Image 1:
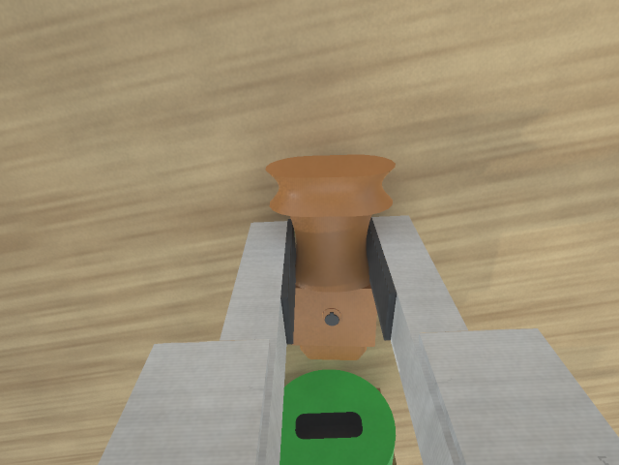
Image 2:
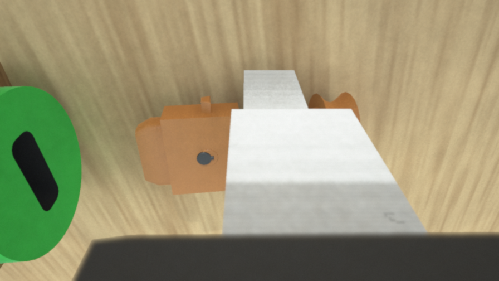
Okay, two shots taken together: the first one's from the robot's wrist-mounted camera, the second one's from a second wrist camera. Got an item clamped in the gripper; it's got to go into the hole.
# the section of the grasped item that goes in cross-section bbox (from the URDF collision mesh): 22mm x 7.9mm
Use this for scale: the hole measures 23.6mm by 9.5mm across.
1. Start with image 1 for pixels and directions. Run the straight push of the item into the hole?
Not yet. Roll the item 4.9 degrees counterclockwise, as seen from its tail end. Shift the item 2 mm left and 10 mm closer to the camera. Then slide it straight in.
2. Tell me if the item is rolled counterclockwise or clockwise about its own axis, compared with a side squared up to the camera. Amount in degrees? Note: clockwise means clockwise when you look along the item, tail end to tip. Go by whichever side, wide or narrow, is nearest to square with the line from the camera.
Clockwise, 1.9 degrees
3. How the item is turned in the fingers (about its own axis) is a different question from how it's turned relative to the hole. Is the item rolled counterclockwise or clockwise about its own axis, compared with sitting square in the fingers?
Clockwise
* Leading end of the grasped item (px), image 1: [333, 352]
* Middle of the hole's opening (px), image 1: [328, 425]
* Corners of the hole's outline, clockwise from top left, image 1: [295, 413], [360, 411], [364, 437], [294, 439]
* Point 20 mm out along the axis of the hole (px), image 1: [327, 387]
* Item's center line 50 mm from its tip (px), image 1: [330, 217]
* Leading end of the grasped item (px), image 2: [142, 153]
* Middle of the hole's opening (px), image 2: [37, 172]
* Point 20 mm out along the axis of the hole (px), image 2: [114, 168]
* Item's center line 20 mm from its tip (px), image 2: [207, 149]
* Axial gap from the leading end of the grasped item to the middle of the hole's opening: 25 mm
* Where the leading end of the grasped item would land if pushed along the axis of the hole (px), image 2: [57, 157]
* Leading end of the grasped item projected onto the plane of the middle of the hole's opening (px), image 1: [334, 399]
